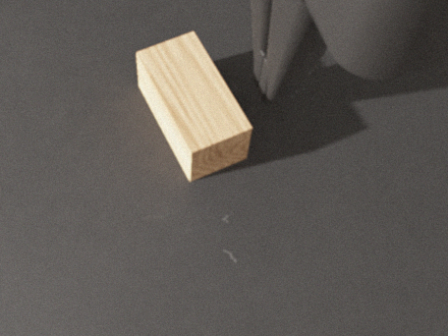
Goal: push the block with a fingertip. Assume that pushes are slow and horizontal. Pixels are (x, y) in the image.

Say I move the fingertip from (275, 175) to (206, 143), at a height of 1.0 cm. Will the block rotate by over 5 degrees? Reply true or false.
true

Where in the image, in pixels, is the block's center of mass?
(191, 105)

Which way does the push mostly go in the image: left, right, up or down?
left
